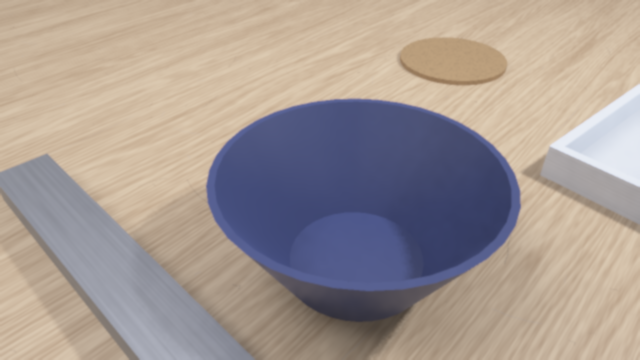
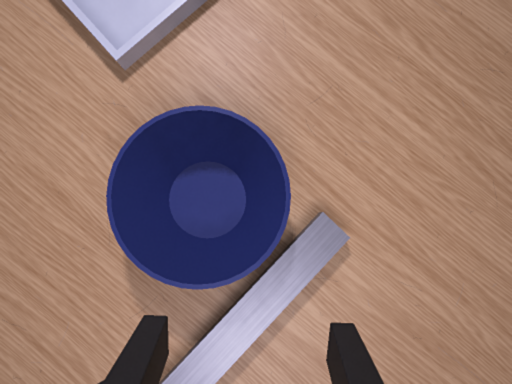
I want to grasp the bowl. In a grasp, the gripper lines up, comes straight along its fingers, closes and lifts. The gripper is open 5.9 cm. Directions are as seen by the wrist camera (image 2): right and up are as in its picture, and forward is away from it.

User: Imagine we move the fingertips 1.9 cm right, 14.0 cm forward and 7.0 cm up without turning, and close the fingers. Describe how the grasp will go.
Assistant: It swings in the fingers, since they grip too far from its center of mass.

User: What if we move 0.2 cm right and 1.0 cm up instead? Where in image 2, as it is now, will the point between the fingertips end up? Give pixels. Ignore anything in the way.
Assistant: (254, 311)

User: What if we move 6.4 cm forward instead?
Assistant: (250, 292)
